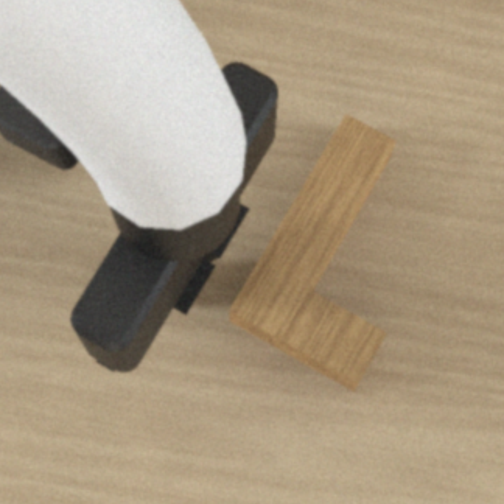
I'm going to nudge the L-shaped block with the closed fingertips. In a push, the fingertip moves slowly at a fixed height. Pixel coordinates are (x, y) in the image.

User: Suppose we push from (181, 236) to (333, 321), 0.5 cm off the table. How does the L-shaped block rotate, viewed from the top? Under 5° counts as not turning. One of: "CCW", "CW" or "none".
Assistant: CCW
